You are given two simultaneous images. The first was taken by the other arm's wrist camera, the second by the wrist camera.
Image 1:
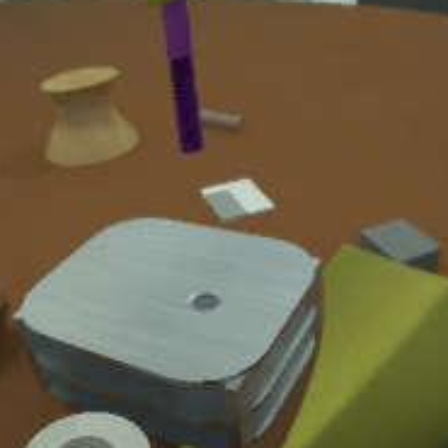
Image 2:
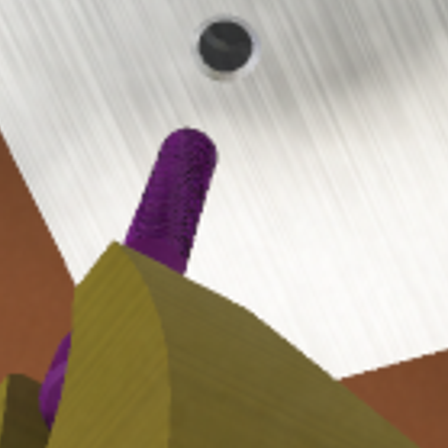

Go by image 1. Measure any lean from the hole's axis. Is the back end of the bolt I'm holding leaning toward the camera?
No.
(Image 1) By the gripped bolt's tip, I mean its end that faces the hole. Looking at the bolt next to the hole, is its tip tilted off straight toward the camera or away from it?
Its tip is tilted off toward the camera.
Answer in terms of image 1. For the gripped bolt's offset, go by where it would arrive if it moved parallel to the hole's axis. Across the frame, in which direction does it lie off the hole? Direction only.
right
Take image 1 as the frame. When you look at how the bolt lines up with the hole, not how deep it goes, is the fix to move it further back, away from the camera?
Yes
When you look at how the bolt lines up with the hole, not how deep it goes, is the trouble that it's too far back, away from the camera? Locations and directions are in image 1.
No
